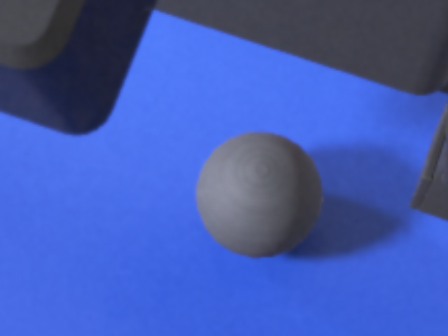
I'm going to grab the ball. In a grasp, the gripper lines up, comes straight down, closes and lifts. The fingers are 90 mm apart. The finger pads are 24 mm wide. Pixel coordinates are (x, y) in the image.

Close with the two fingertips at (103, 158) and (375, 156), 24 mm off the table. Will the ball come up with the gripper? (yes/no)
yes
